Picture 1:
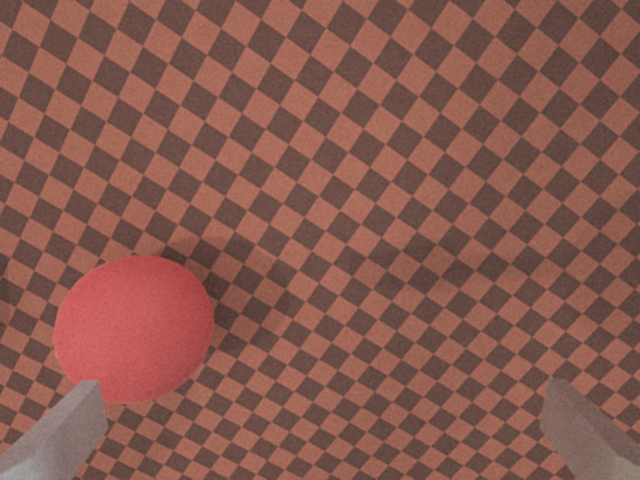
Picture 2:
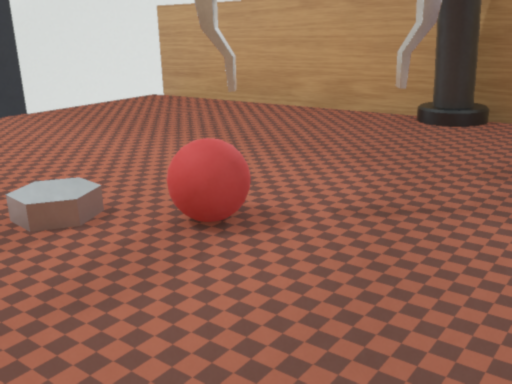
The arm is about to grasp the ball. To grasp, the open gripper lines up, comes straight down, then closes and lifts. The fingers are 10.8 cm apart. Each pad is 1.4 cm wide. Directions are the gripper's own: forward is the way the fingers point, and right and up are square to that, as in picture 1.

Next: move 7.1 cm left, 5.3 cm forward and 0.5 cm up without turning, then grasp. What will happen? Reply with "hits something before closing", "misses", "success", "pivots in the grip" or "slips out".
success

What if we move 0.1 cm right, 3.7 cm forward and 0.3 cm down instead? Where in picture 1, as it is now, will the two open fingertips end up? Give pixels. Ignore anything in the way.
(166, 337) and (483, 336)

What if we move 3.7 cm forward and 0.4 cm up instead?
(161, 317) and (484, 316)

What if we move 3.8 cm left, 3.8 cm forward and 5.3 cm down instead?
(81, 452) and (366, 452)
